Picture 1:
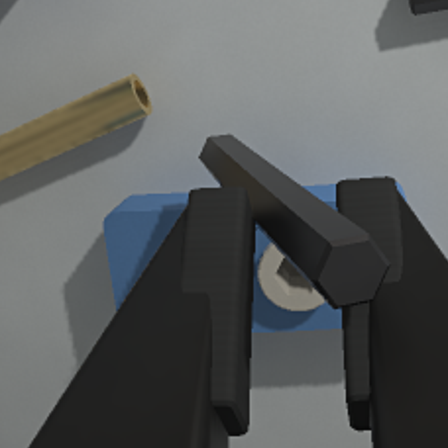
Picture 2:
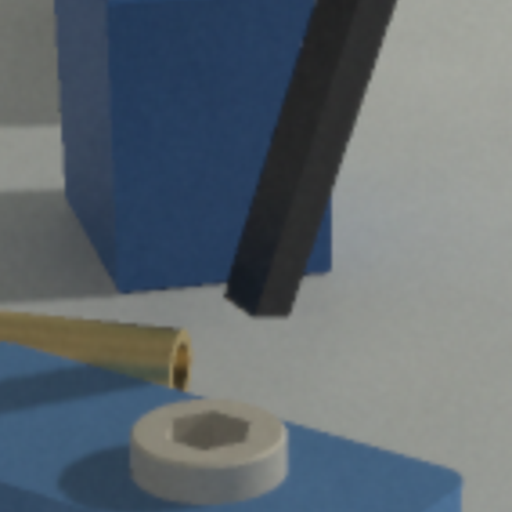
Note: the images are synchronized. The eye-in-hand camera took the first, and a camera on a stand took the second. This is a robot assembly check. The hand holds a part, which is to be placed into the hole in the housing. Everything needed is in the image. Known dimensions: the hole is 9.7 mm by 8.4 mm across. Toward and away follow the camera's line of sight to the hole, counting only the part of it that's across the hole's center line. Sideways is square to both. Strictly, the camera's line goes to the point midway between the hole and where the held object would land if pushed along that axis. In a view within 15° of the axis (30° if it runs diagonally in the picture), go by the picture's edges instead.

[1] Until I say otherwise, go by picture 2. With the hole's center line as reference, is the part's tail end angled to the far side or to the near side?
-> Near side

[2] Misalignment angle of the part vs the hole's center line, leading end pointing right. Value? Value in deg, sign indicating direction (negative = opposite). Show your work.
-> Leading end at (257, 299)
30 mm back along its center line: (334, 65)
If it were straight, that would be at (255, 31)
The difference has a component of 77.4 px right
At about 9.41 px/mm, that's 77.4 / 9.41 = 8.2 mm
Its tail end leans asin(8.2 / 30) = 16° that way, so its leading end points left
Answer: -16

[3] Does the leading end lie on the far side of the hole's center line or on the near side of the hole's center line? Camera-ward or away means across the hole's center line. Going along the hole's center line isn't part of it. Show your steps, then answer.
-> Picture 2: leading end at (257, 299), hole at (208, 430)
Picture 1: leading end at (220, 154), hole at (297, 276)
Let g be the gap along the axis, d the offset away from picture 2's camera, and s the offset to the right in picture 2
s ≈ 5.6 mm
In picture 2 it looks 14.5 mm out along the axis: 0.91 g + 0.42 d - 0.01 s = 14.5
In picture 1 it looks -20.7 mm out along the axis: 0.36 g - 0.6 d - 0.71 s = -20.7
Solving: g = 2.5 mm, d = 29.3 mm
Answer: Far side

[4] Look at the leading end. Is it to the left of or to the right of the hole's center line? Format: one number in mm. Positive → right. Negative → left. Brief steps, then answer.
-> Leading end at (257, 299), hole at (208, 430)
Gap along the axis ≈ 2.5 mm
Pushed straight in, it lands at (257, 320)
Its miss has a component of 50.9 px right
Scale that way ≈ 9.13 px/mm
Offset = 50.9 / 9.13 = 5.6 mm
Answer: 5.6
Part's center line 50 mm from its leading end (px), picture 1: (291, 219)
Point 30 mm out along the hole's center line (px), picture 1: (286, 338)
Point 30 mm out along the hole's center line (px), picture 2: (201, 143)
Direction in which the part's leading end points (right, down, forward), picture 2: [-0.28, 0.67, 0.69]
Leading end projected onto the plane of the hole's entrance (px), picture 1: (222, 151)
